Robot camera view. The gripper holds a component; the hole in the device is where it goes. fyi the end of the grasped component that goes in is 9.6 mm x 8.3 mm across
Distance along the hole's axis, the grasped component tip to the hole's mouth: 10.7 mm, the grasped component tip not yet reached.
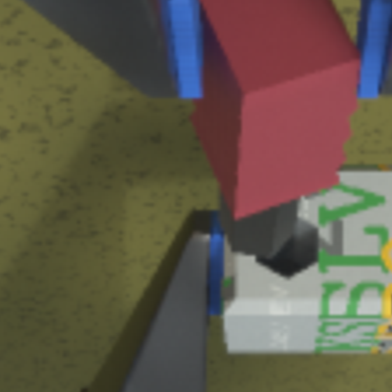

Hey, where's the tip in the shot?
(256, 227)
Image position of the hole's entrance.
(287, 244)
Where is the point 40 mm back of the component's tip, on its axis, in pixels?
(277, 28)
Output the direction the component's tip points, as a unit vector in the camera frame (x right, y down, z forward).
[-0.05, 0.38, 0.92]
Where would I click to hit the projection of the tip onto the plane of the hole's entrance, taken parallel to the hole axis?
(257, 257)
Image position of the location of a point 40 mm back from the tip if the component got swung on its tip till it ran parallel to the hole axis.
(252, 65)
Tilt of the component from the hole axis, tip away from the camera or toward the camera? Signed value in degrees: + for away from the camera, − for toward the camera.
-6
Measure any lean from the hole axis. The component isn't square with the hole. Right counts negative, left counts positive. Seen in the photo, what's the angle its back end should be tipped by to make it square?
3°
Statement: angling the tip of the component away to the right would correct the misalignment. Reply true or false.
true
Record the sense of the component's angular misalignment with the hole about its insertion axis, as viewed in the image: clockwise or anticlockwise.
anticlockwise
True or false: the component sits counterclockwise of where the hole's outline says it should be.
True.
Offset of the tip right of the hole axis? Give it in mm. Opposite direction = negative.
-4.0
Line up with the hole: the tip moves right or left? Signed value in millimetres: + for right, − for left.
4.0
